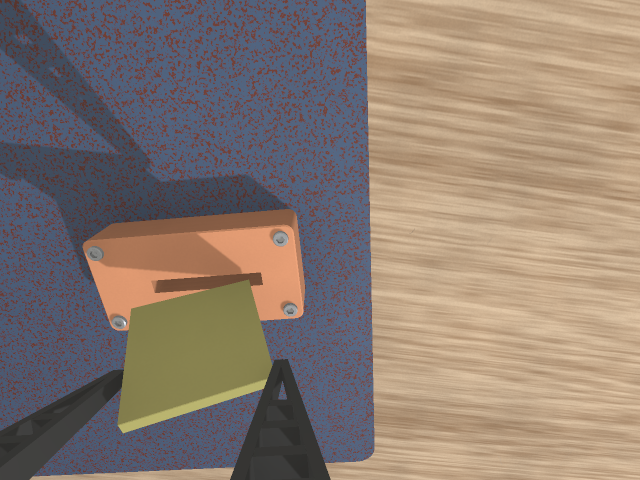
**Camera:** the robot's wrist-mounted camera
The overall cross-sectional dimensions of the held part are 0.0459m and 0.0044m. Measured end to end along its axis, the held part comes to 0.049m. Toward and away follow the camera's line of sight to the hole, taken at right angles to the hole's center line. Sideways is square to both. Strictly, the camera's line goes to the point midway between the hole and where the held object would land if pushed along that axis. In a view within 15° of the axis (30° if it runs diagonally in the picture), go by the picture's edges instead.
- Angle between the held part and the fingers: 33.3°
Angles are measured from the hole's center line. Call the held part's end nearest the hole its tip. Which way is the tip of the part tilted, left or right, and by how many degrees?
Left, 21.6 degrees
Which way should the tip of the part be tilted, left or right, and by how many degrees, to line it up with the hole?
Right, 21.6 degrees
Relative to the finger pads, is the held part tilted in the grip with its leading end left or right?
Left
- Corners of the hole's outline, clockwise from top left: (151, 280), (261, 272), (263, 285), (154, 293)
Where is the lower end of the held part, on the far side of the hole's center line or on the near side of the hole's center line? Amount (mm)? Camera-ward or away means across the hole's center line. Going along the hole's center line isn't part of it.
Far side, 2 mm
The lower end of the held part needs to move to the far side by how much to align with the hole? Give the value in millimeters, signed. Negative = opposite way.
-2
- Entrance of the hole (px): (207, 282)
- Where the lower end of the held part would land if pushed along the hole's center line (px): (201, 284)
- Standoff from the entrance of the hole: 11 mm
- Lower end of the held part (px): (193, 297)
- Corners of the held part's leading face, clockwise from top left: (131, 308), (248, 279), (250, 287), (134, 316)
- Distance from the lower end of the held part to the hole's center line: 3 mm
